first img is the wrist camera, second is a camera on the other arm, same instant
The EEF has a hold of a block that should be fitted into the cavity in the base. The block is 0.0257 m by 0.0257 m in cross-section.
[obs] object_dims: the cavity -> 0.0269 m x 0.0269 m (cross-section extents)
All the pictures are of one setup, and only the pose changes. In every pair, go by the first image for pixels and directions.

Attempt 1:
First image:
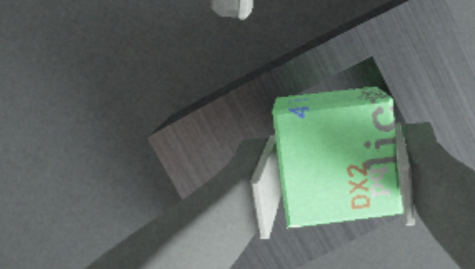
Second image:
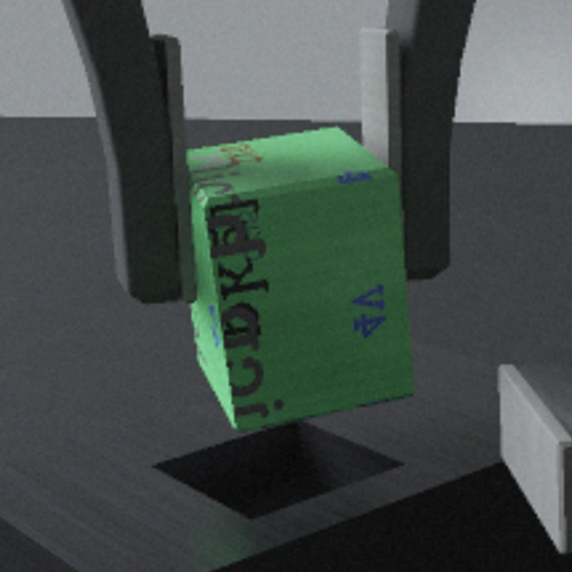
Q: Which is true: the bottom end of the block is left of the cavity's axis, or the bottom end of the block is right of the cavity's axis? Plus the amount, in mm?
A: 5 mm left
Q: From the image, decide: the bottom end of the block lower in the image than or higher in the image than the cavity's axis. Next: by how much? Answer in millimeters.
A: 3 mm lower

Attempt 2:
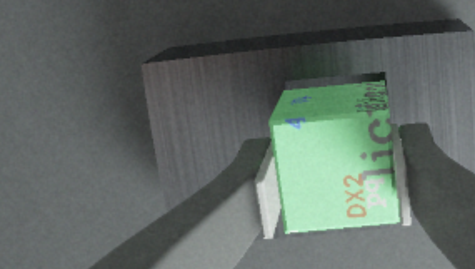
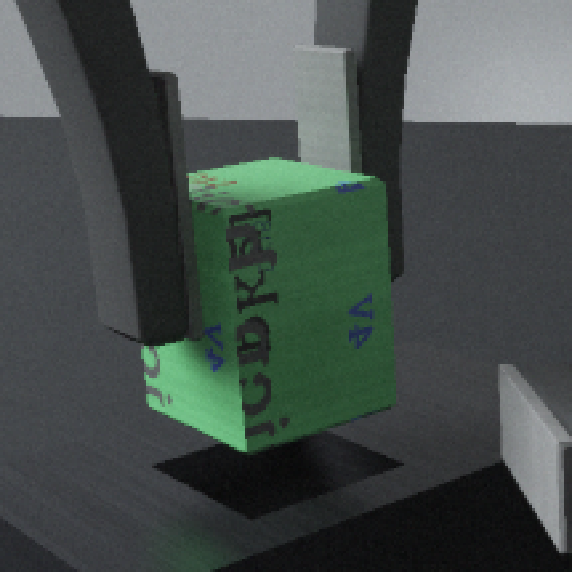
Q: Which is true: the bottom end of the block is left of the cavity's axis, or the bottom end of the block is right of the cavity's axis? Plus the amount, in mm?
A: 0 mm
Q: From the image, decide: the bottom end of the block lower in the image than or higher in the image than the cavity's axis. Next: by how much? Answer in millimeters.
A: 0 mm

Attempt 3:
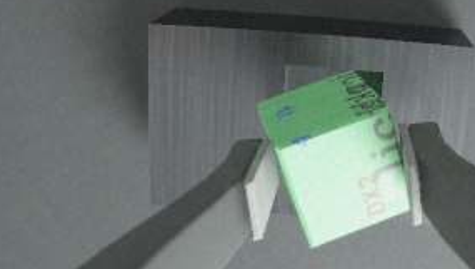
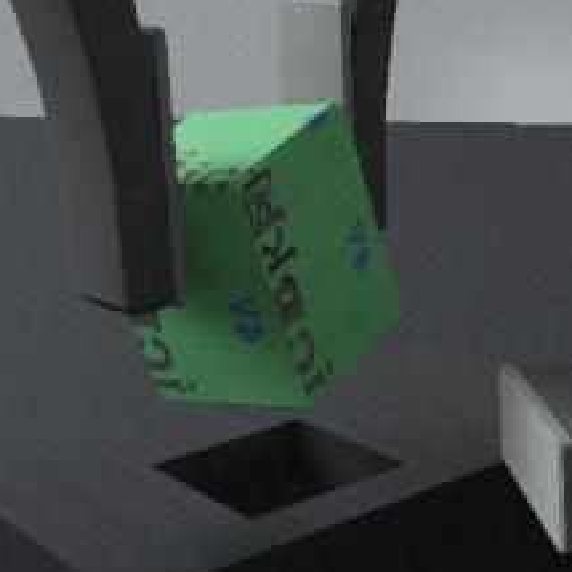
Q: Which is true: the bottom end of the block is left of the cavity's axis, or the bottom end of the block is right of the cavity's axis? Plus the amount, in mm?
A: 3 mm left
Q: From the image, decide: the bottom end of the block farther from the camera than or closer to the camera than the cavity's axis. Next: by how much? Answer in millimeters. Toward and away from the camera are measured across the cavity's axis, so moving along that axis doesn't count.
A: 0 mm

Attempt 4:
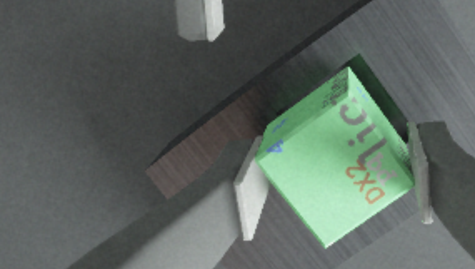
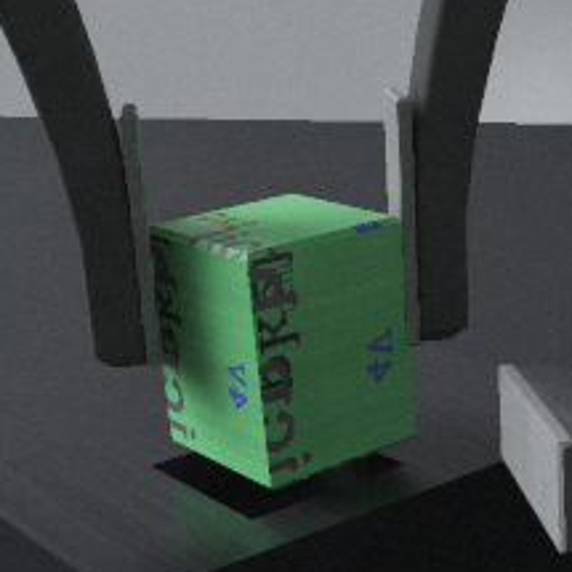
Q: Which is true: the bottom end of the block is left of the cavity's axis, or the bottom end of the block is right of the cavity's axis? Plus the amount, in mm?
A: 3 mm left
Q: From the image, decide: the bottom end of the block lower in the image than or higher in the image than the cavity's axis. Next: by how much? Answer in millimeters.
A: 2 mm lower
